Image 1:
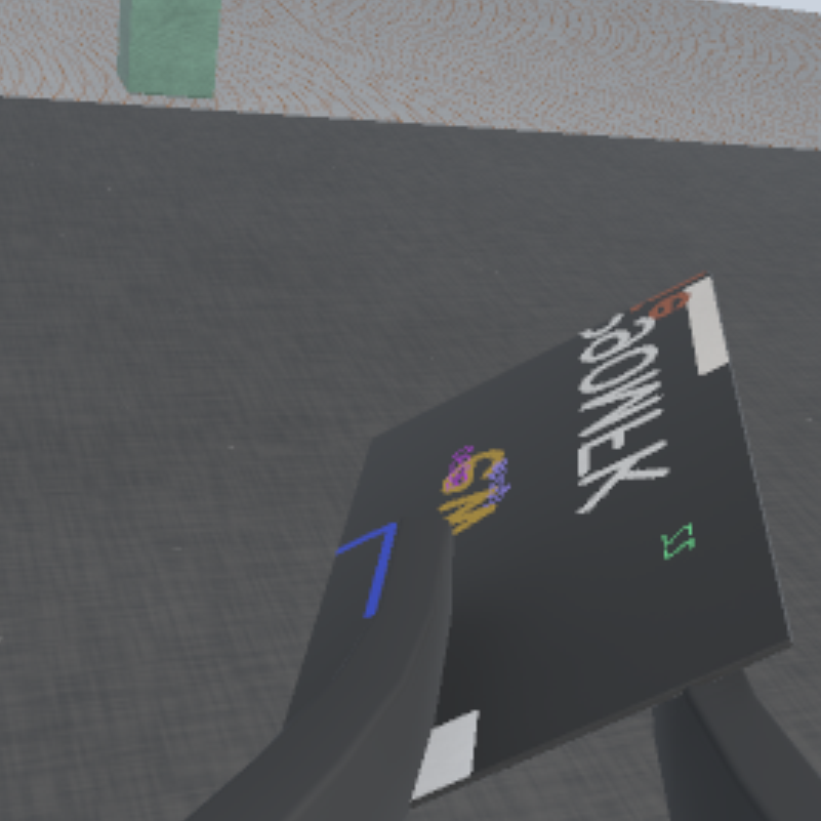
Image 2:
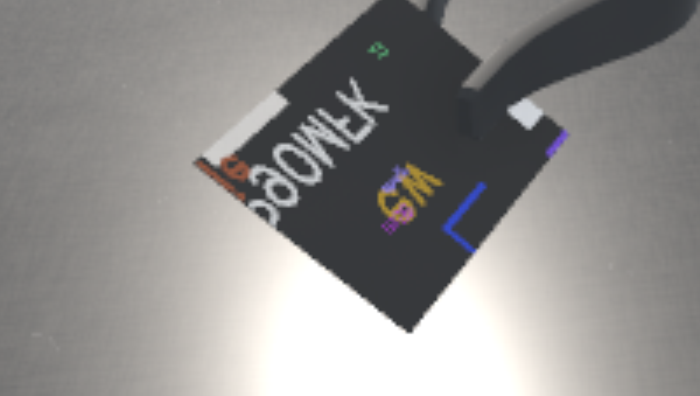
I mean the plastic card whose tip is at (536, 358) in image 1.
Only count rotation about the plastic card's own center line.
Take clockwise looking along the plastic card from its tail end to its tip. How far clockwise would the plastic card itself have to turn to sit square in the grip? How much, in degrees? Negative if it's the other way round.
31.5

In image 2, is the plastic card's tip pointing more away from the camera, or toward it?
toward

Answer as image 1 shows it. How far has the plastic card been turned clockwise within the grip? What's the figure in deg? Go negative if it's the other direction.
-31.5
